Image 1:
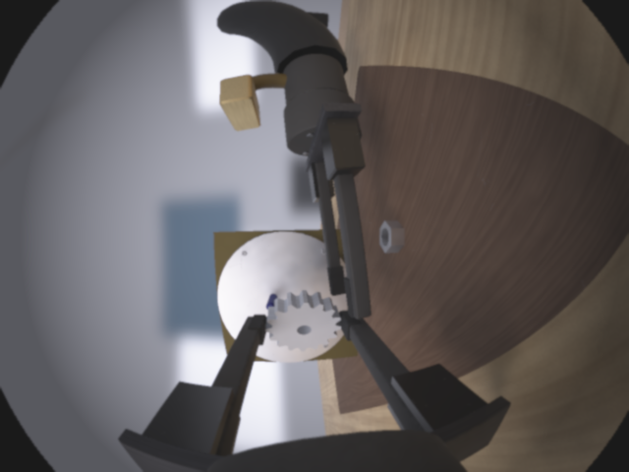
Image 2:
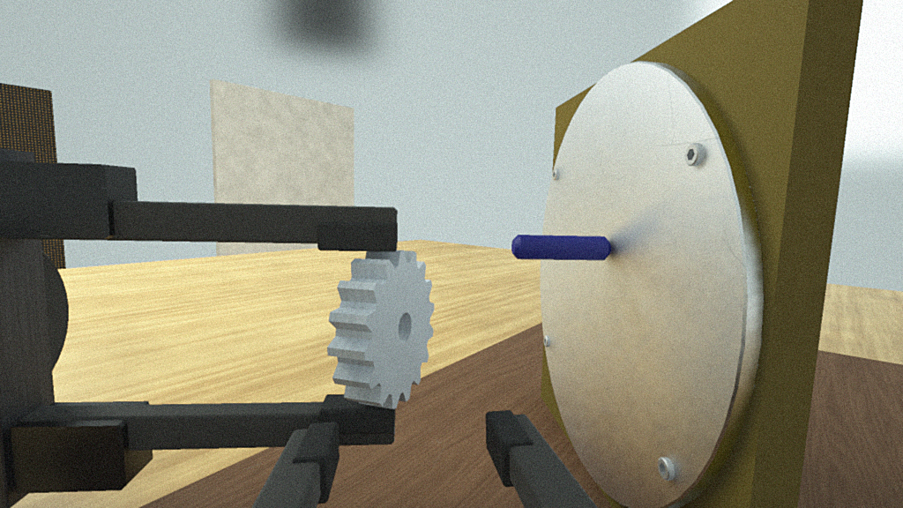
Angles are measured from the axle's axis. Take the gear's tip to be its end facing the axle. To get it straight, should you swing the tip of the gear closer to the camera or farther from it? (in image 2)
farther
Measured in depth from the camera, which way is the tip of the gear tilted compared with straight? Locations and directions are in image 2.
Toward the camera
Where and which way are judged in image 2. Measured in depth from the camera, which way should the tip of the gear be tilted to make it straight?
Away from the camera
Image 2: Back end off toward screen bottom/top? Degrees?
Toward screen top, 3°
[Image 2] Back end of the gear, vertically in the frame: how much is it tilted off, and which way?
3°, up
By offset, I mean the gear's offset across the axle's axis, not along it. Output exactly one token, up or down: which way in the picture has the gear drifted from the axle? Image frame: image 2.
down
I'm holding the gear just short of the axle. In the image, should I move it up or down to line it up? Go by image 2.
up
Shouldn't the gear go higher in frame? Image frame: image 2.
Yes
